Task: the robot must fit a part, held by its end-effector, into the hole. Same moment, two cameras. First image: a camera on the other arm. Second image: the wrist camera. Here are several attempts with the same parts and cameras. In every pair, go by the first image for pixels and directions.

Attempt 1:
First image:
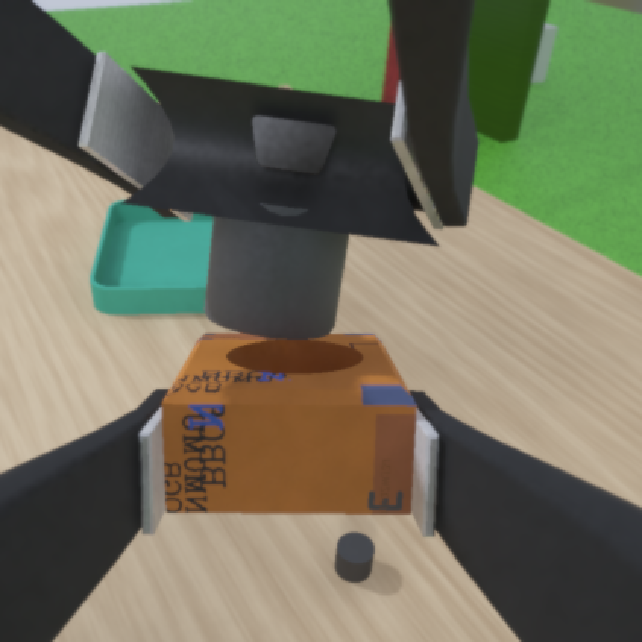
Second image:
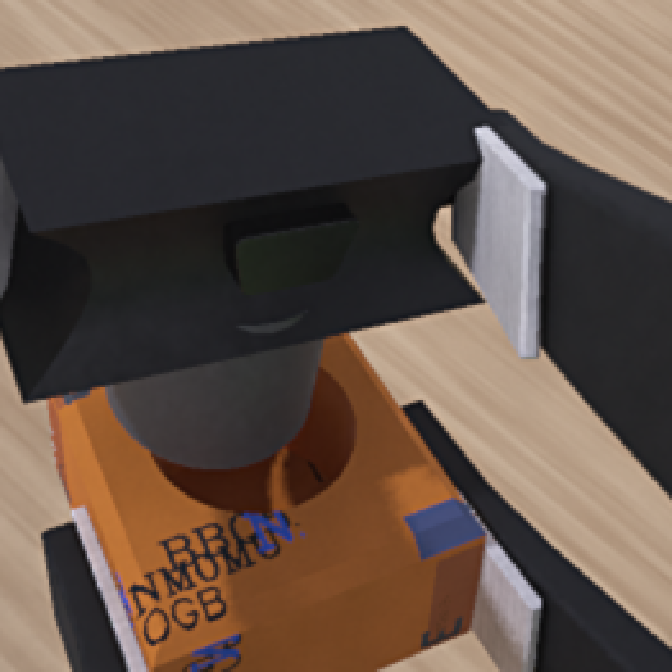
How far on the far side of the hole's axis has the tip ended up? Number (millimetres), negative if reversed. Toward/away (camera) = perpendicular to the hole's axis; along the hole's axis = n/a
2

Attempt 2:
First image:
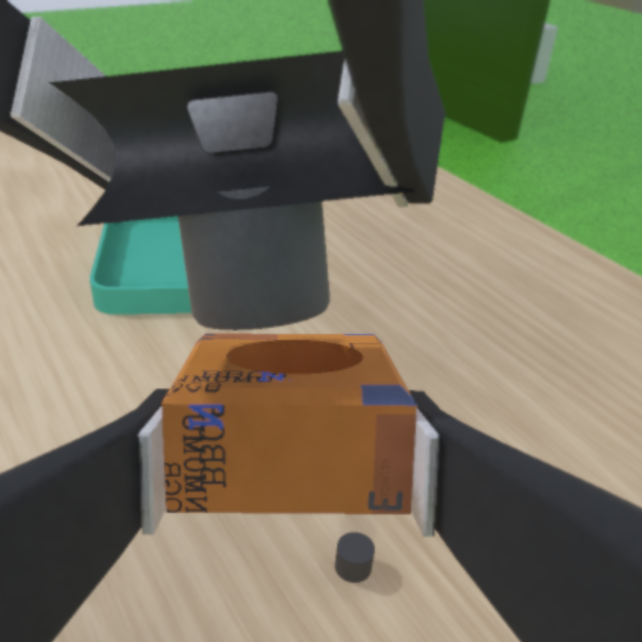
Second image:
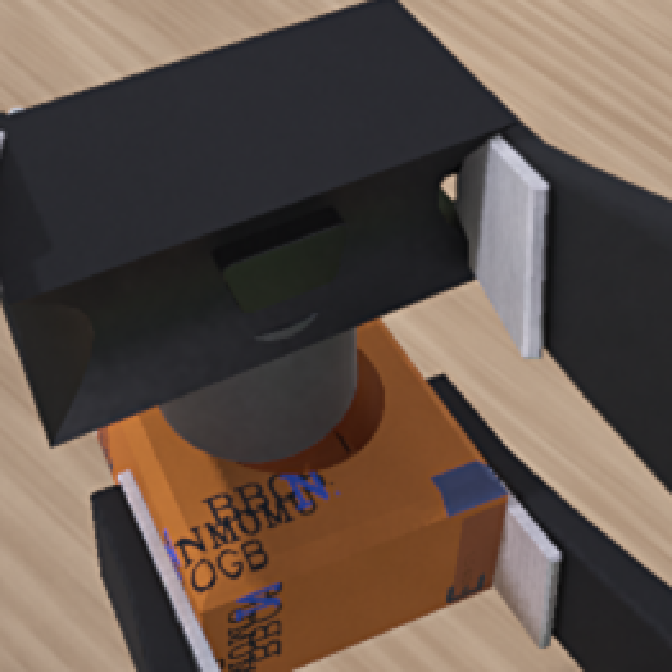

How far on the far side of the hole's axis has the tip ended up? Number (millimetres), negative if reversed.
-4
